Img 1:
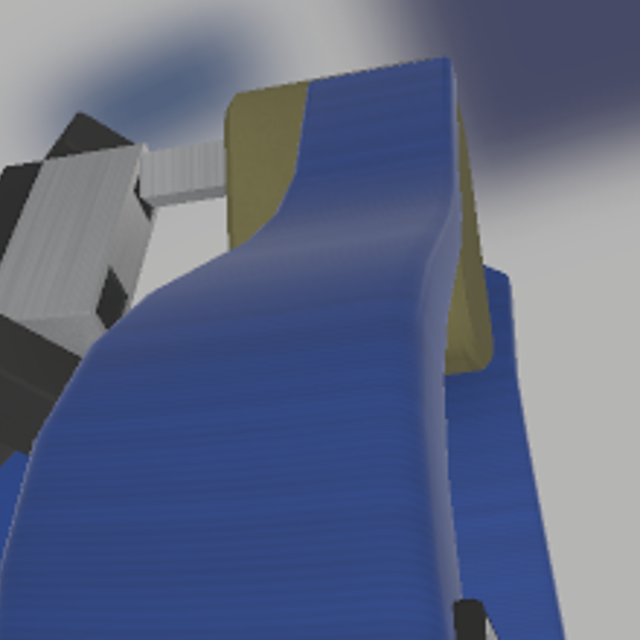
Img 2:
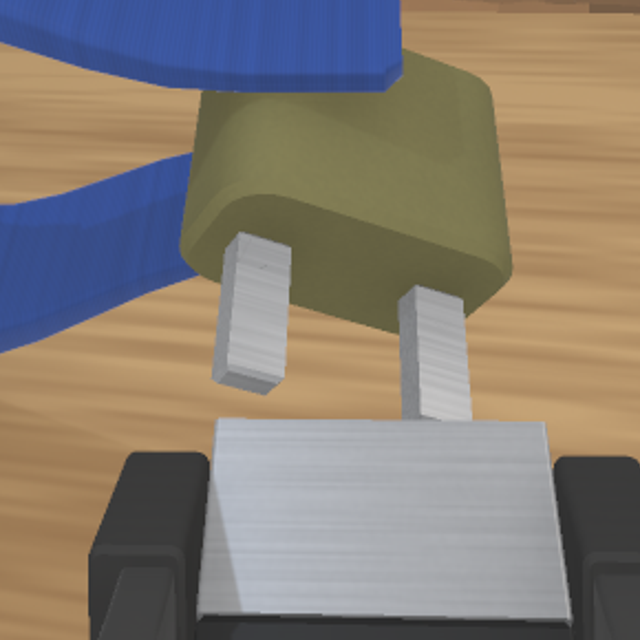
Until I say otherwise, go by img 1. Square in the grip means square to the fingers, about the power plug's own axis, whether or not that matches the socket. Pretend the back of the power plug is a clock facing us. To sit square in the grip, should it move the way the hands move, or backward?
It should move the way the hands move, 29.1°.
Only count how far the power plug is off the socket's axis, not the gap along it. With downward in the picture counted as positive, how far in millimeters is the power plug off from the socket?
+2.6 mm
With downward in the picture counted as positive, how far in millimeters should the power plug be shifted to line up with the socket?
-2.6 mm
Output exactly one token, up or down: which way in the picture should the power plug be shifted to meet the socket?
up
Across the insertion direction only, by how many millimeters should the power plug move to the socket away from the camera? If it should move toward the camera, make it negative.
+2.4 mm
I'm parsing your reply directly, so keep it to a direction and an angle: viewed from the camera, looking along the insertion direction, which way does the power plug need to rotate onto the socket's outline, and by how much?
clockwise 29.1°
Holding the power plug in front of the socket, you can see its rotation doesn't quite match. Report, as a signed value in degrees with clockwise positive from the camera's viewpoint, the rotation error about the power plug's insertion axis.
-29.1 degrees
